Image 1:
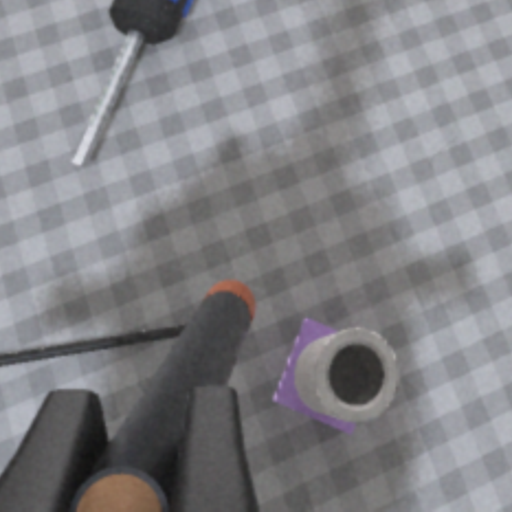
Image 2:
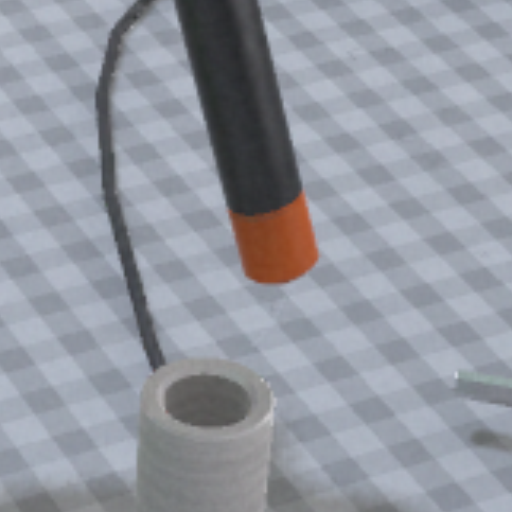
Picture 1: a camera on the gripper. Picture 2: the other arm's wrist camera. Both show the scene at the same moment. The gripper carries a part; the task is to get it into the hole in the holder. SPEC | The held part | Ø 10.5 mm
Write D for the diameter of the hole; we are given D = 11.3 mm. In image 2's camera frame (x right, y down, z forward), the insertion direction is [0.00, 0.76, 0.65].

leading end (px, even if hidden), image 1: x=230, y=306
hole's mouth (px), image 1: x=357, y=374
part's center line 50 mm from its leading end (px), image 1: x=191, y=381
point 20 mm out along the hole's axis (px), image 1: x=371, y=374
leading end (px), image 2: x=282, y=268
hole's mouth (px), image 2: x=207, y=396
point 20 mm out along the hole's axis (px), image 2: x=216, y=268
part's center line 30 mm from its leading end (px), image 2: x=233, y=71
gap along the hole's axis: 1.4 mm
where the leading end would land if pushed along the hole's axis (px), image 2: x=281, y=276
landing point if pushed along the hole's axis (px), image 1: x=230, y=306
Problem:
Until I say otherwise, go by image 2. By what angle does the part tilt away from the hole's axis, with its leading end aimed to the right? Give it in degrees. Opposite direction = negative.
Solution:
17
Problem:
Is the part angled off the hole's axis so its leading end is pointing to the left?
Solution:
no
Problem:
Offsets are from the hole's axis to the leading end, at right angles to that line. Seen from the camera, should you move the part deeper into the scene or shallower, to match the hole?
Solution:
Shallower
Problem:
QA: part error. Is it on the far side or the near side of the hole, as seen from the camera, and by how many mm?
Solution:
Far side, 27.5 mm
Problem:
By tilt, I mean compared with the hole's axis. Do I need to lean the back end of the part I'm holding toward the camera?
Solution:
Yes.
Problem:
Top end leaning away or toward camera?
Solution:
away
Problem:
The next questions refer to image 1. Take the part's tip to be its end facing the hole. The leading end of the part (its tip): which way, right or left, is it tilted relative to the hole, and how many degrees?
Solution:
Right, 7°
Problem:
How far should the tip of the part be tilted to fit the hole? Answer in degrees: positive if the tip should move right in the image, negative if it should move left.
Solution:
-7°
